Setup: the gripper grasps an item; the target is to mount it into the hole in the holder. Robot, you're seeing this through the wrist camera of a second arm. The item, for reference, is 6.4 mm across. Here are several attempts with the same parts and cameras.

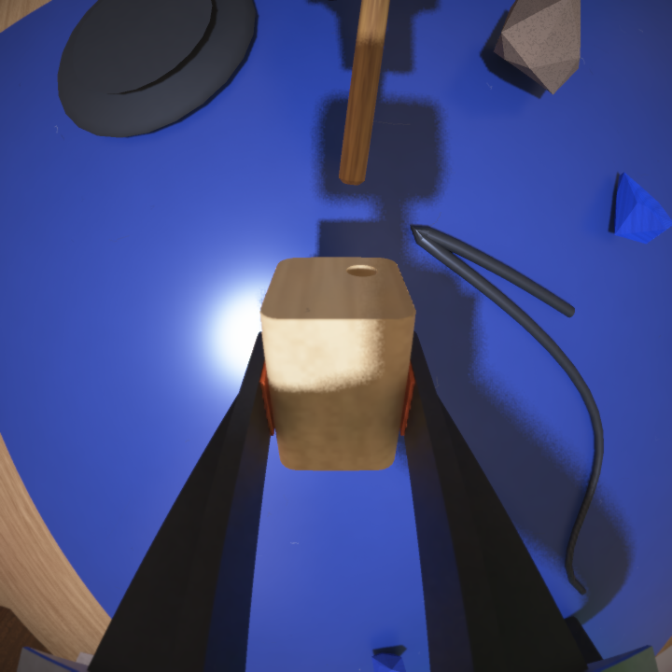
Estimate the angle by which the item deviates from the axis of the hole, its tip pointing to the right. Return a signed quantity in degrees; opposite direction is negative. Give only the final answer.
-6.6
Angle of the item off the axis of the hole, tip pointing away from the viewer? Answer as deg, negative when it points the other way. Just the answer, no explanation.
+1.2
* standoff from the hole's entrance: 18.4 mm

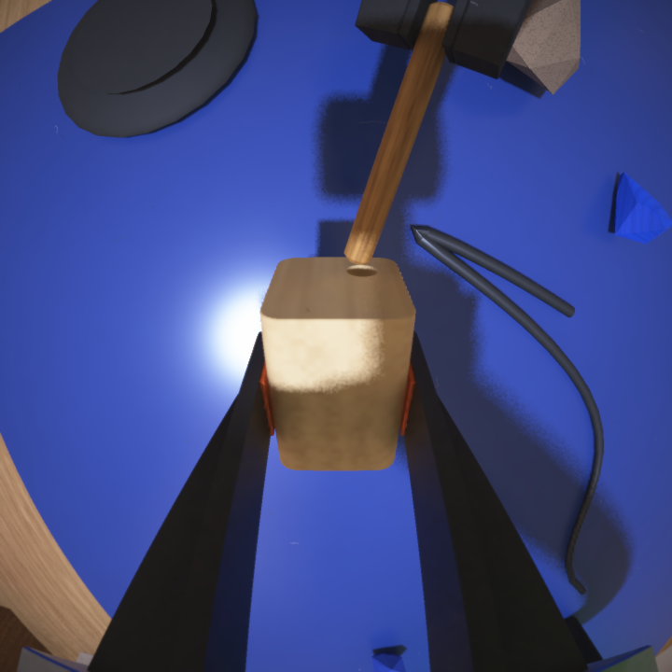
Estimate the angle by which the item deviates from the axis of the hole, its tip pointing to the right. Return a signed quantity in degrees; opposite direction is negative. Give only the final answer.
-16.7
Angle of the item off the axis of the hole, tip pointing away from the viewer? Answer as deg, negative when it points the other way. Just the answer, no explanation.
+1.1
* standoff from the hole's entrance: 2.4 mm

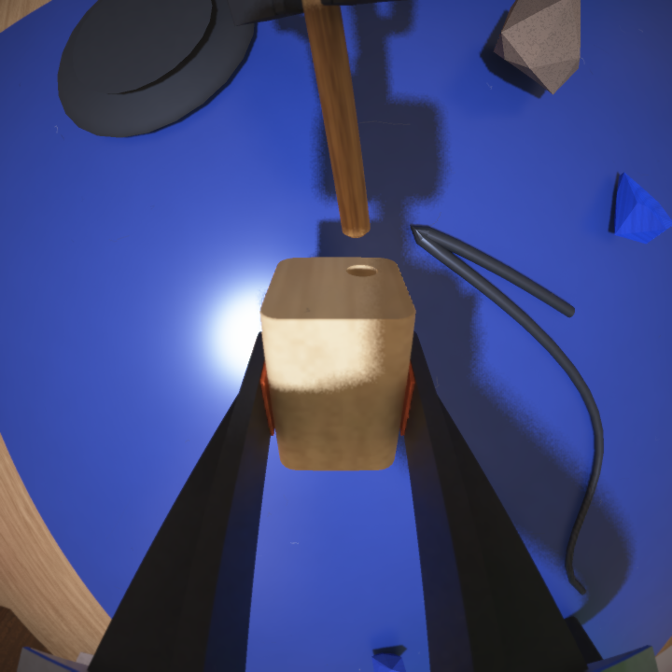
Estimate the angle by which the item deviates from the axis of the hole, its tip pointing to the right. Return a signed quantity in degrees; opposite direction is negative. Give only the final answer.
+7.3
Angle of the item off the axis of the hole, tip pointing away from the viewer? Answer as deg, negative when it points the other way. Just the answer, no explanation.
+15.9
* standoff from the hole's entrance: 8.3 mm

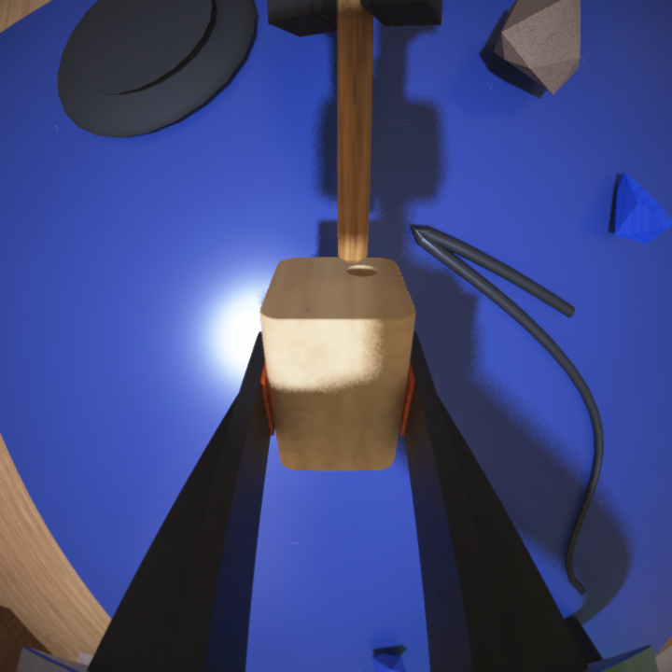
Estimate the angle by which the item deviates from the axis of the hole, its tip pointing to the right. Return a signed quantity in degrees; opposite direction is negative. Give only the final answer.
-0.2
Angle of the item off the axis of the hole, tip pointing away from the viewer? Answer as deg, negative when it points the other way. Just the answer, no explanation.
+5.8
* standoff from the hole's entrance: 4.2 mm

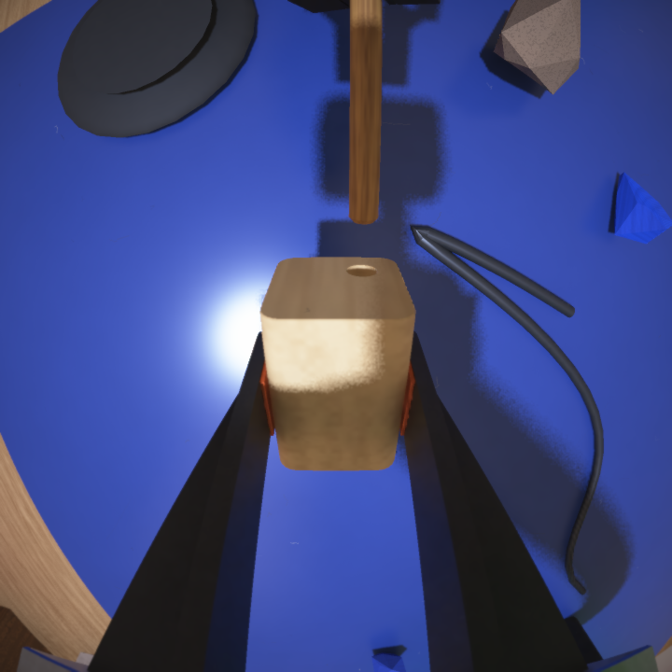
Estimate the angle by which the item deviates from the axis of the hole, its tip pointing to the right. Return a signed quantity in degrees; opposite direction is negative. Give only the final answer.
0.0
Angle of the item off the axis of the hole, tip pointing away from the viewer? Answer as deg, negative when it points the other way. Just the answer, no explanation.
0.0
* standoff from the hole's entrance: 11.6 mm

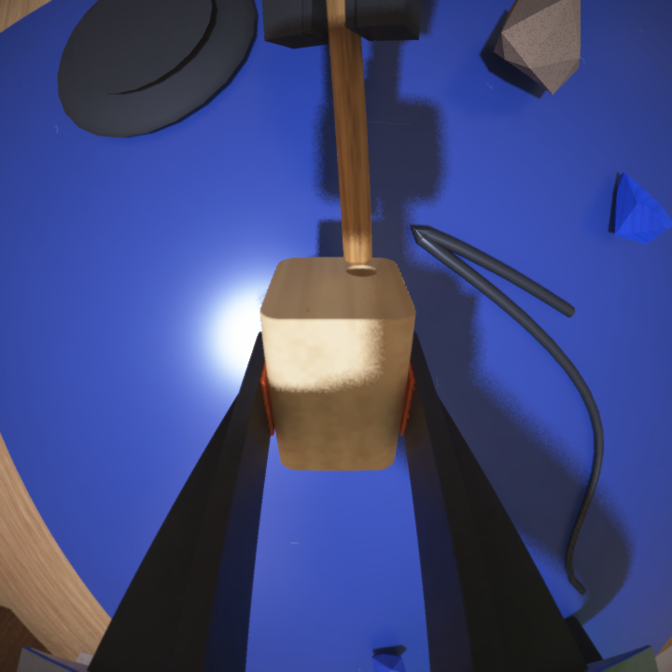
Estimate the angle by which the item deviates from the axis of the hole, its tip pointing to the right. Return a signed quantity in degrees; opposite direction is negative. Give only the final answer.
+3.8
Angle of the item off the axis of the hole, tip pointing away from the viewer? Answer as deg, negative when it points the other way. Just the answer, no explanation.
-1.2
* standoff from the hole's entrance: 2.6 mm

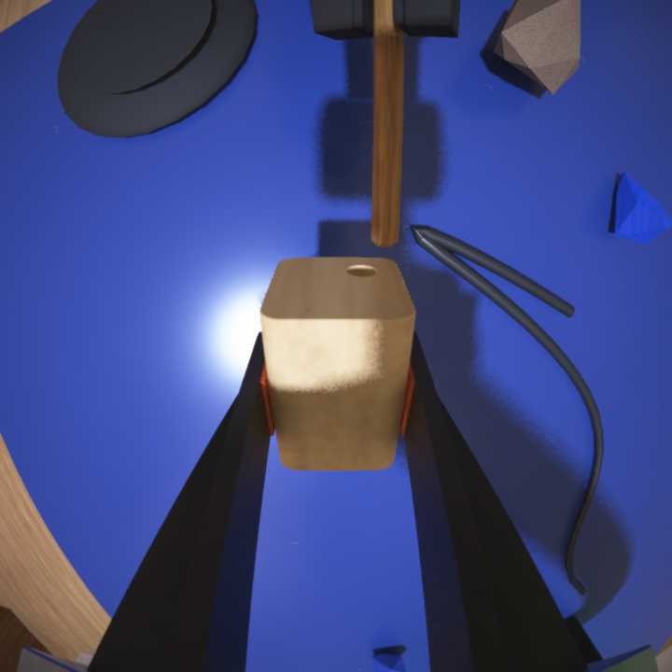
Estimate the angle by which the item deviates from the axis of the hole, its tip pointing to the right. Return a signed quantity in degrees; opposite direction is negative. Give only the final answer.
+0.4
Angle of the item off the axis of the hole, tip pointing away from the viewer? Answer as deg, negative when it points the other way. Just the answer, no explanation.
-0.1
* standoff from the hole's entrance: 5.2 mm

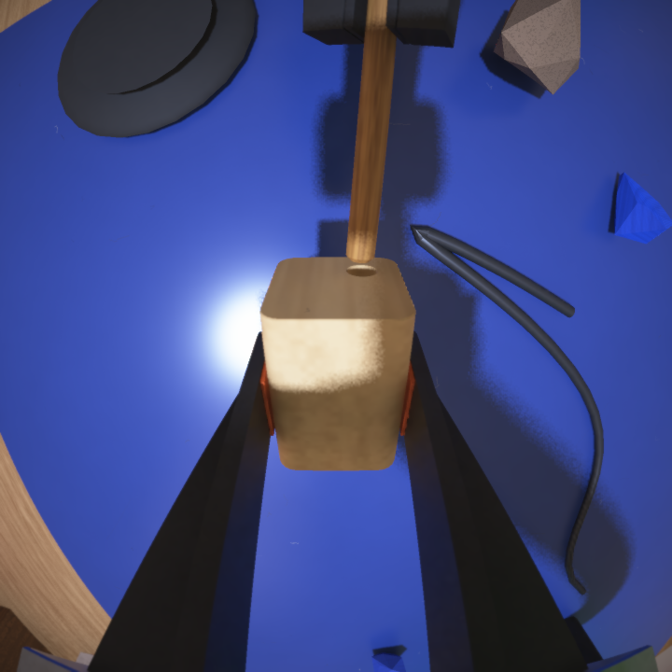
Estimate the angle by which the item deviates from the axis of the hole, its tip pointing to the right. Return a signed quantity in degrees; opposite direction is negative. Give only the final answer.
-4.1
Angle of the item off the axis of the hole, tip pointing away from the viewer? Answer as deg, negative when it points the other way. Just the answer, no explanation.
-2.4
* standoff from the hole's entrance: 3.1 mm
